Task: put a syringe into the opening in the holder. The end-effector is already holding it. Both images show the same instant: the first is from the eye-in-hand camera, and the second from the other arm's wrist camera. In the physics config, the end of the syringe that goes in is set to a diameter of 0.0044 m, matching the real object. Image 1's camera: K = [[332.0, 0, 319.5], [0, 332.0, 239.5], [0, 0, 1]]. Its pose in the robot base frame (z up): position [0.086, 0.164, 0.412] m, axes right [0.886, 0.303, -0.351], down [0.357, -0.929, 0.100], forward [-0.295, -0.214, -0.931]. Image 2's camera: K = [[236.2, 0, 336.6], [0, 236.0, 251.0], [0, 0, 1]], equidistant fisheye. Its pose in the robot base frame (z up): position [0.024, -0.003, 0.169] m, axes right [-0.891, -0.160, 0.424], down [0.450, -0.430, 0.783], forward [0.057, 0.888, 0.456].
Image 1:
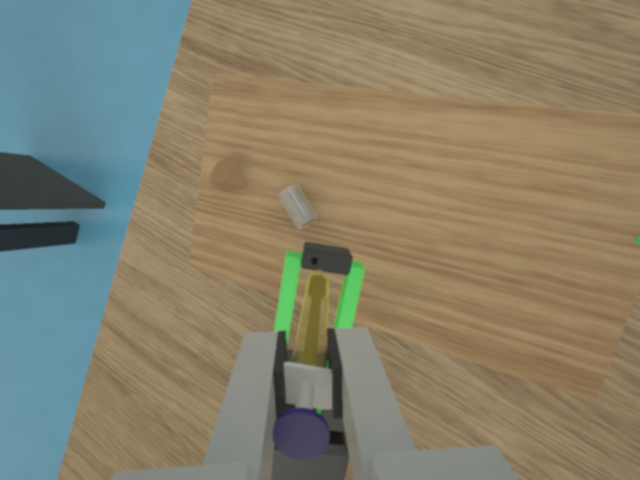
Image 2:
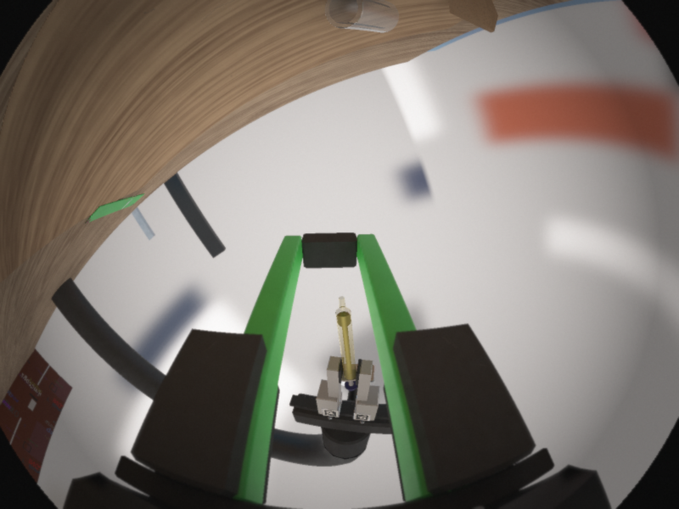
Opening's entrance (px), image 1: [314, 261]
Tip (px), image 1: [319, 272]
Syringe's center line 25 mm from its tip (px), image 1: [316, 293]
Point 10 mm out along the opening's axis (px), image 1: [315, 266]
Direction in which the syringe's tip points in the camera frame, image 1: [0.04, -0.25, 0.97]
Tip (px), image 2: [341, 297]
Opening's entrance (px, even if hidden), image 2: [343, 263]
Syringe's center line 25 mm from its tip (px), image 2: [344, 326]
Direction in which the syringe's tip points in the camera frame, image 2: [-0.10, -0.91, -0.41]
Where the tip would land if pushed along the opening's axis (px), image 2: [341, 261]
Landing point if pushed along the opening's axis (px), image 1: [316, 257]

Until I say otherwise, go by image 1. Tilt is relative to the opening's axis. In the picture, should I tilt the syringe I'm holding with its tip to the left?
Yes

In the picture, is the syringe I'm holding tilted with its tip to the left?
No

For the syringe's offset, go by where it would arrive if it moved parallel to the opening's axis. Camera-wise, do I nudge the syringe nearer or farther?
farther

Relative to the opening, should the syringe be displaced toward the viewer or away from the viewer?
Away from the viewer

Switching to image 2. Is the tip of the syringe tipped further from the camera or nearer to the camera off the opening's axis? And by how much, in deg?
Further, 1.4°

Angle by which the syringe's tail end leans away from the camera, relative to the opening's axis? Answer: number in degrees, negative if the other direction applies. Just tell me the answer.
-1.4

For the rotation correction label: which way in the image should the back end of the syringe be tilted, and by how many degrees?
Left, 5.3°

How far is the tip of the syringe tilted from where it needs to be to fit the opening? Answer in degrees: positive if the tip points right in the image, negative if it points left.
-5.3°
